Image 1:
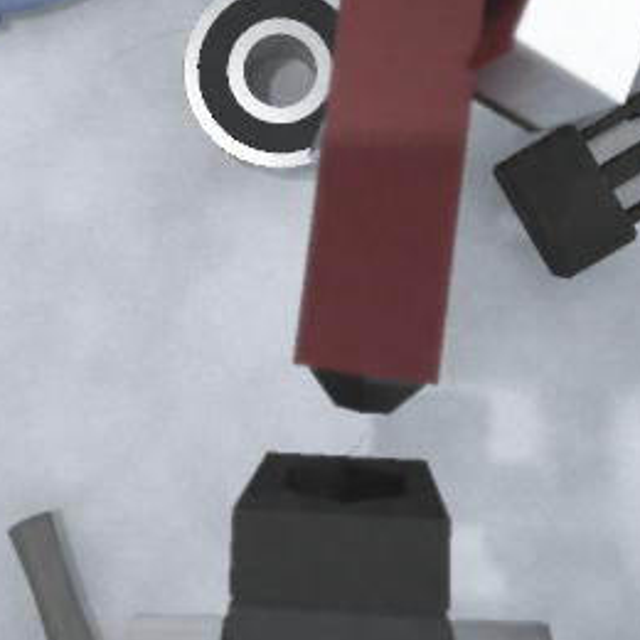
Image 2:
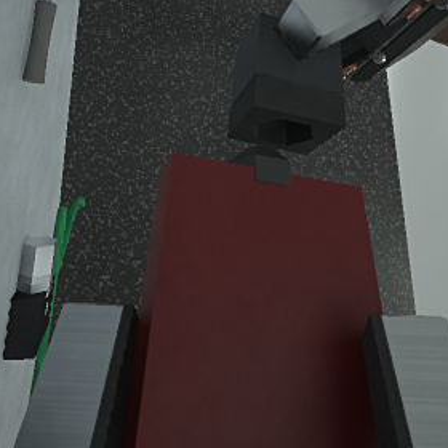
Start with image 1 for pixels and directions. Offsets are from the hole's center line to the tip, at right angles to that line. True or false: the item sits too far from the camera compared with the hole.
True
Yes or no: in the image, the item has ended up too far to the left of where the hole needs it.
No
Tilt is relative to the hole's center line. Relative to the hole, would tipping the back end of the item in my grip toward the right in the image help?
No
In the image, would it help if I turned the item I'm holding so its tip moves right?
Yes
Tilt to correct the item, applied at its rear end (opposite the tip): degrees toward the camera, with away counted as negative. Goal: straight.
-2°
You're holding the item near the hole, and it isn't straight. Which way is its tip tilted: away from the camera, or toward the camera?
away
